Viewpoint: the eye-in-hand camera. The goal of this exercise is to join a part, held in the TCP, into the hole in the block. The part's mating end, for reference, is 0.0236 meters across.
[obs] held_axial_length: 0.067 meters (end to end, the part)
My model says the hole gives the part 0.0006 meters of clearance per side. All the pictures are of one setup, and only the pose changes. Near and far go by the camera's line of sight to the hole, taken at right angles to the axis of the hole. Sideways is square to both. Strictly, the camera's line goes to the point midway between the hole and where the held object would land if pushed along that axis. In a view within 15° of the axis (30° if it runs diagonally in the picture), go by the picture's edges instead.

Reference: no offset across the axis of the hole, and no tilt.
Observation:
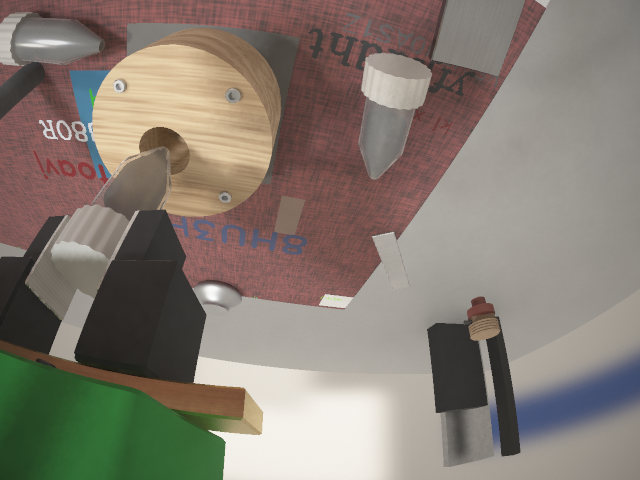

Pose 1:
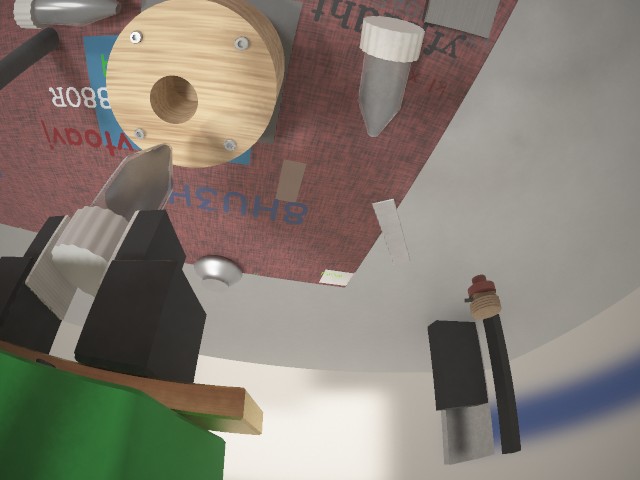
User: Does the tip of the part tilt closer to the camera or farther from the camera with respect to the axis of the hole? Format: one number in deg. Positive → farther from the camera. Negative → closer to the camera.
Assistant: -3
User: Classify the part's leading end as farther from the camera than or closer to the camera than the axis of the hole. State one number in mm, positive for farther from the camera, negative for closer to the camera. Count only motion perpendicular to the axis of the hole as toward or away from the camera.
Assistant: 8.2
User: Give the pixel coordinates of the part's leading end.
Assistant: (166,148)
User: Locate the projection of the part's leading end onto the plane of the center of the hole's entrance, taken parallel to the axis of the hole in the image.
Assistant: (181,127)

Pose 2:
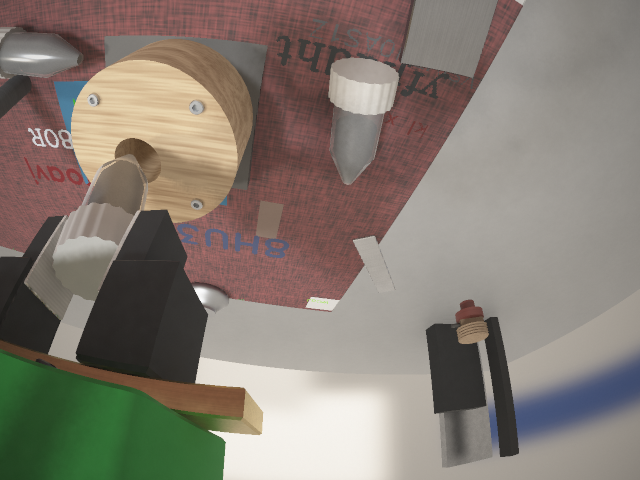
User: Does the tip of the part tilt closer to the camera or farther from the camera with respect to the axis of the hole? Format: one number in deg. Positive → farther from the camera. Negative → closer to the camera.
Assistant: 14
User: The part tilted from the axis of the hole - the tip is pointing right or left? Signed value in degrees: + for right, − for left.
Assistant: -10
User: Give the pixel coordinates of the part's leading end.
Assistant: (129,159)
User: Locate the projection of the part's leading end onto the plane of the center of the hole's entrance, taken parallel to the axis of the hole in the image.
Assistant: (131,158)

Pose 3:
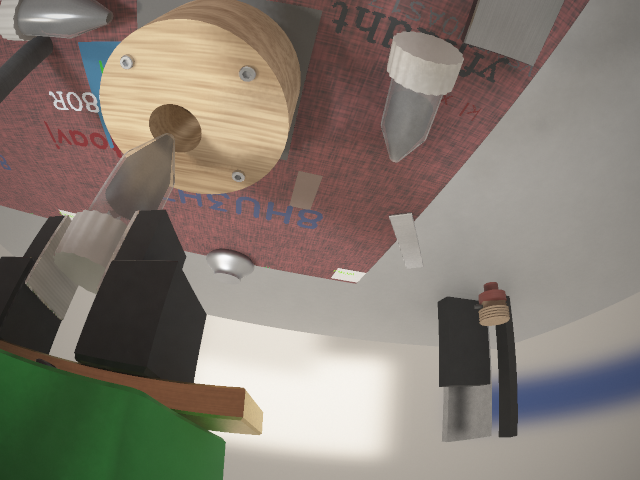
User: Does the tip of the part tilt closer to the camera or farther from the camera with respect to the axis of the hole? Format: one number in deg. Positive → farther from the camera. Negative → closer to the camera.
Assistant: -1
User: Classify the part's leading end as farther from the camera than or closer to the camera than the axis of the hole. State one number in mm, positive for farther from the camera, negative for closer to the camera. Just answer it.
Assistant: 3.8
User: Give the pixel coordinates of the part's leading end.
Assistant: (168,138)
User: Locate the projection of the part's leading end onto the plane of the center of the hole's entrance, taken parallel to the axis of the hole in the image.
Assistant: (171,135)

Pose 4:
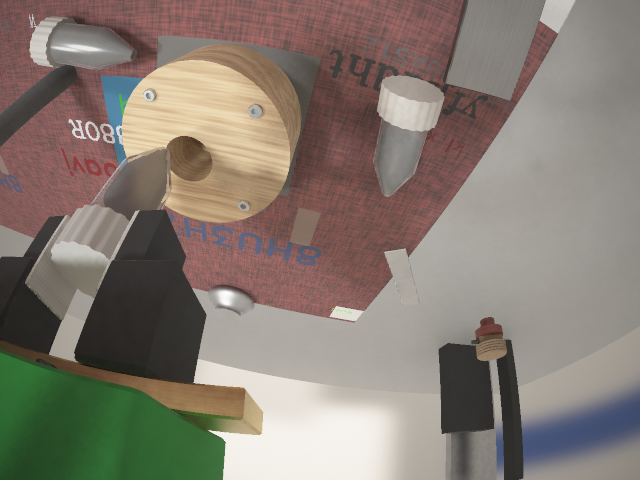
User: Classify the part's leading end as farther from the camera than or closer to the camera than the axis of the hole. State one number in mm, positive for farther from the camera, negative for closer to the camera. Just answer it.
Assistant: -1.6
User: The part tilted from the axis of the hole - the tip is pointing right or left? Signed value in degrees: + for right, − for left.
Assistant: -5
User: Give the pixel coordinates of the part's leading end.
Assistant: (163,152)
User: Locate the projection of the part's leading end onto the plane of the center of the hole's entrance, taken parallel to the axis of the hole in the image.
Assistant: (172,142)

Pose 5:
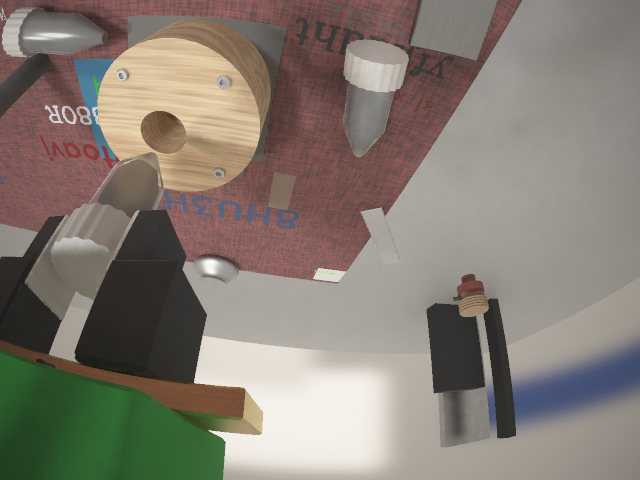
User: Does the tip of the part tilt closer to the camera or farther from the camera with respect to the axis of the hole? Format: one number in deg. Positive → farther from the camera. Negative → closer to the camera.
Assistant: 9
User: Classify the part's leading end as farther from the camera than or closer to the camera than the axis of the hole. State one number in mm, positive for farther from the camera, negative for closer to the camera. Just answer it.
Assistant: 0.9
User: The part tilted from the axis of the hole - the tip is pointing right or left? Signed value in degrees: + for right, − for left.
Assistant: 0
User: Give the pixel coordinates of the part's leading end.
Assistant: (152,157)
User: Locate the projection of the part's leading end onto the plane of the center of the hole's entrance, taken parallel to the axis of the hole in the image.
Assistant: (165,136)
